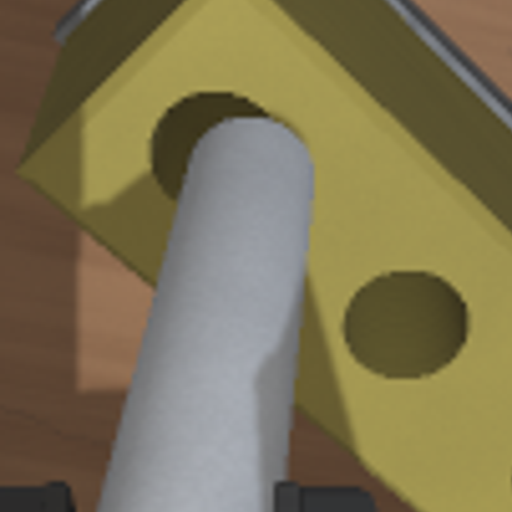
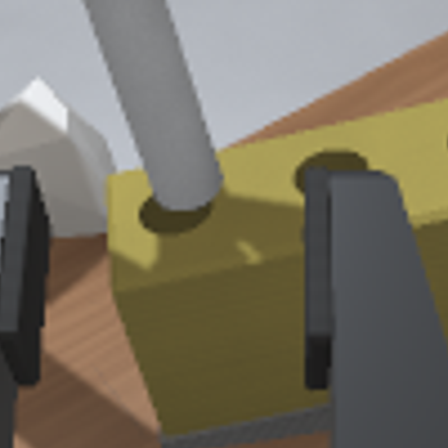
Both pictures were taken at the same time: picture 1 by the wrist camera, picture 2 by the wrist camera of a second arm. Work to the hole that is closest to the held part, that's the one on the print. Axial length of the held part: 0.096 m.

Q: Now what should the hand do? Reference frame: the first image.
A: Tilt the held part's tail end 3 degrees right, pivoting on its tip. Move the held part 4.3 mm left and 0.6 mm closer to the camera. Then slide it straight in.

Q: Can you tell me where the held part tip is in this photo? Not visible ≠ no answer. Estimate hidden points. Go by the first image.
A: (252, 172)

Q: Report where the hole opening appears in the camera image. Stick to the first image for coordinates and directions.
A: (216, 155)

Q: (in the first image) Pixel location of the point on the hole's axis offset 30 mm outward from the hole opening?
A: (203, 281)

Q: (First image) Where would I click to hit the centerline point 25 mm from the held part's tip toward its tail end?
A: (233, 278)

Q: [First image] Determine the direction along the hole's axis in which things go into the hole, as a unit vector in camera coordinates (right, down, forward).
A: [0.00, -0.52, 0.85]

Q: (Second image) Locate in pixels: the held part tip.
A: (189, 188)

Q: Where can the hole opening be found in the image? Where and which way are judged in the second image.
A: (175, 208)

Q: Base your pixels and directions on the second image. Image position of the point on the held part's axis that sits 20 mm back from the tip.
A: (164, 115)

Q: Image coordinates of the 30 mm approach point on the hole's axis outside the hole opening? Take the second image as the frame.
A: (141, 93)

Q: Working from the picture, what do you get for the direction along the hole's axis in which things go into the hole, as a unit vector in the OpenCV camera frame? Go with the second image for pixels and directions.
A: [0.18, 0.80, 0.57]

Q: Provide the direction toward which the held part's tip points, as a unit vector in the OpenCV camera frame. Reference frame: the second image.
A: [0.21, 0.77, 0.60]

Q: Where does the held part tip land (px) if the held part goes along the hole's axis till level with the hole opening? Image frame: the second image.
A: (192, 197)

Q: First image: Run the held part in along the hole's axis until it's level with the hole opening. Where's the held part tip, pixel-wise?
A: (252, 162)
